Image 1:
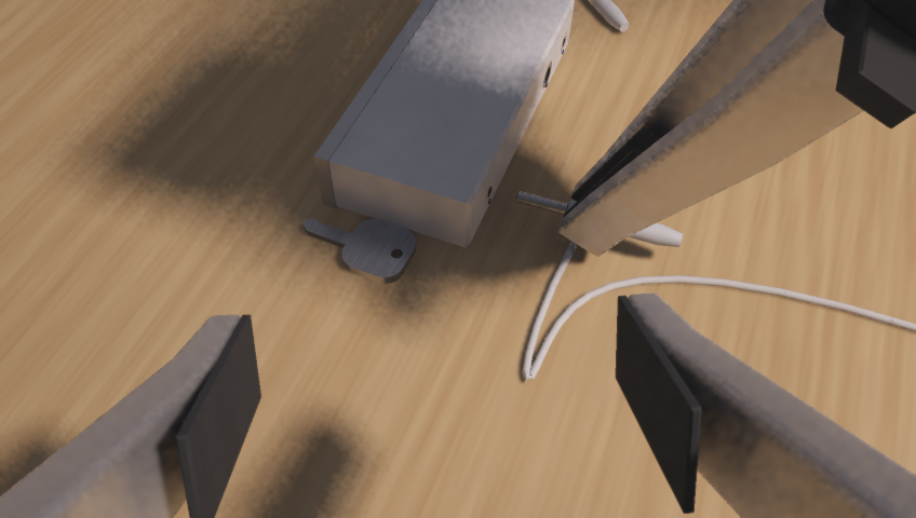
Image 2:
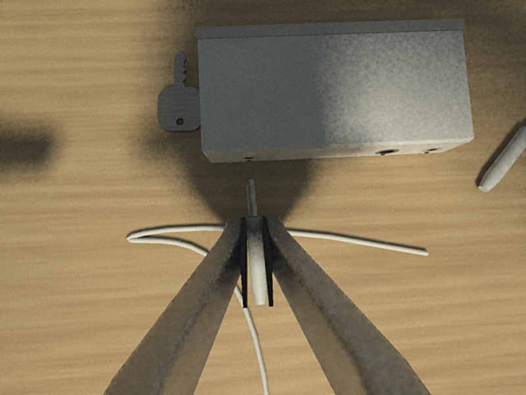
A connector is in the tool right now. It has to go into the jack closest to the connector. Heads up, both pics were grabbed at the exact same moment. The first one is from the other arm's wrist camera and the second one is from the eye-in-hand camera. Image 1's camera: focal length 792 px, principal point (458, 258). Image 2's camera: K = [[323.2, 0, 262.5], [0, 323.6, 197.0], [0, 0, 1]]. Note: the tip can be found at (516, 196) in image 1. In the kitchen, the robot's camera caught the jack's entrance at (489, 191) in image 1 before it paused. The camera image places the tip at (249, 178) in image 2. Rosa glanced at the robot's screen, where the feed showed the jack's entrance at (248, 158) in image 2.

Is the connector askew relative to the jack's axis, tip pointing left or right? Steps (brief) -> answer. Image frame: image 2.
Tip at (249, 178)
50 mm back along its center line: (259, 289)
If it were straight, that would be at (255, 289)
The difference has a component of 4.3 px right
At about 2.25 px/mm, that's 4.3 / 2.25 = 1.9 mm
Its rear end leans asin(1.9 / 50) = 2° that way, so its tip points left
So: Left

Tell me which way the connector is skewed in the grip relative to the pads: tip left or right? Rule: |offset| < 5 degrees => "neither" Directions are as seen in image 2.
neither

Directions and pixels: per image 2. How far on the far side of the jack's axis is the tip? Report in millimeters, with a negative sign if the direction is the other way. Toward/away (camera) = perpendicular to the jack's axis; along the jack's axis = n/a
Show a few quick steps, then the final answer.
Image 2: tip at (249, 178), jack at (248, 158)
Image 1: tip at (516, 196), jack at (489, 191)
Let g be the gap along the axis, d the offset away from image 2's camera, and s the offset to the right in image 2
s ≈ 0.0 mm
In image 2 it looks 9.2 mm out along the axis: 0.98 g + 0.21 d = 9.2
In image 1 it looks -1.2 mm across the axis (down is positive): 0.65 d - 0.76 s = -1.2
Solving: g = 9.8 mm, d = -1.8 mm
So: -1.8

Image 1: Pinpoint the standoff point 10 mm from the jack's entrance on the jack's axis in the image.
(516, 199)

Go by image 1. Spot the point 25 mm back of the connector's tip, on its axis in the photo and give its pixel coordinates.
(588, 215)

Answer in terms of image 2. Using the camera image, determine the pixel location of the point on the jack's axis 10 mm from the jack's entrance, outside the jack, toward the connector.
(249, 179)

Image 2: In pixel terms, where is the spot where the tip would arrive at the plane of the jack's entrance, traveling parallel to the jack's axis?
(248, 157)

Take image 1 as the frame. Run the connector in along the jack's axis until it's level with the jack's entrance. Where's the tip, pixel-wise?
(489, 188)
